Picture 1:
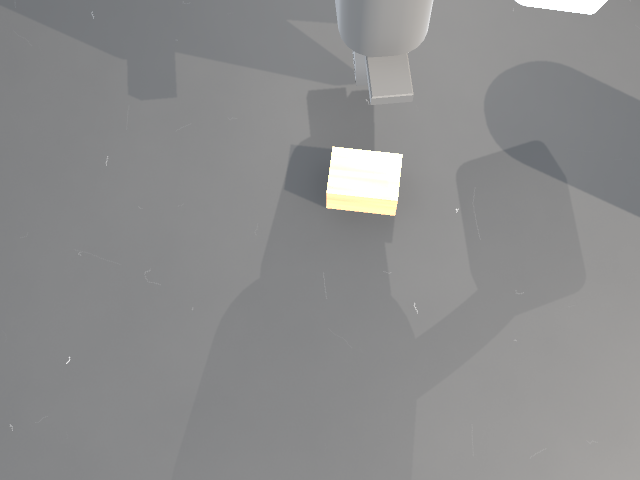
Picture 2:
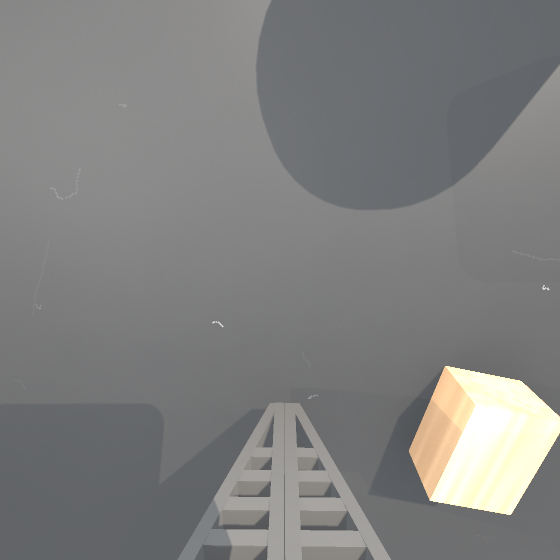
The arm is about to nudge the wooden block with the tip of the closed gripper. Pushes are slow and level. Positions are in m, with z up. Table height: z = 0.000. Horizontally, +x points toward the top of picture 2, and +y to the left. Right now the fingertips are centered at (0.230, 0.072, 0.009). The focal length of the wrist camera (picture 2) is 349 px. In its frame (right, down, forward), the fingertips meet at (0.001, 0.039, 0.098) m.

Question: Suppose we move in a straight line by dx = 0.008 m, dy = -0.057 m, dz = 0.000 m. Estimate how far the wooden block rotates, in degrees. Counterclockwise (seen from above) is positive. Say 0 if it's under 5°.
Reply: -46
